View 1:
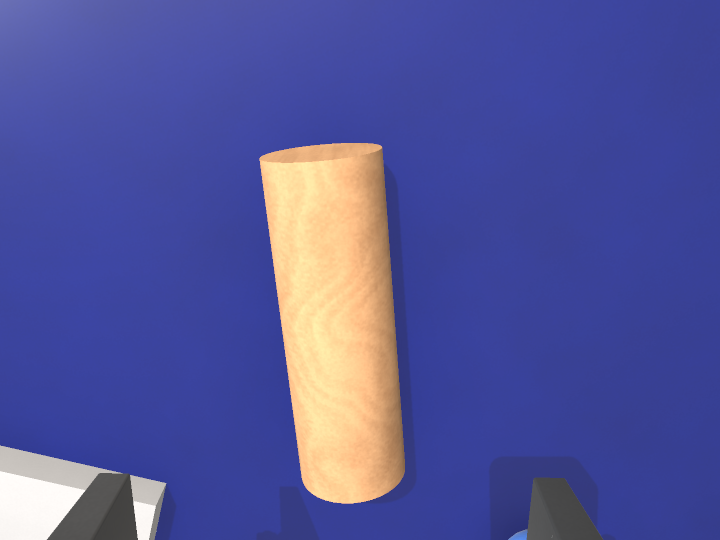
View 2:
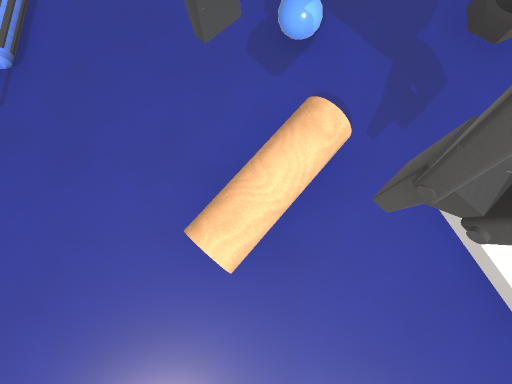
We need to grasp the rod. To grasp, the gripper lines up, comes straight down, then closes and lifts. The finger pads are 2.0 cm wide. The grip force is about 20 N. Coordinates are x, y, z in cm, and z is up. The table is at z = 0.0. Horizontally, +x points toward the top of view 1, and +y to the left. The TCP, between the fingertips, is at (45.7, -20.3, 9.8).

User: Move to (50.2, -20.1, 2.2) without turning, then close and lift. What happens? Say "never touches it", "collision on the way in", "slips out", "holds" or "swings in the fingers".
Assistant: holds

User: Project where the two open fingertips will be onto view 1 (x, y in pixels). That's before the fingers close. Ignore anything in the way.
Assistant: (193, 232) and (474, 235)
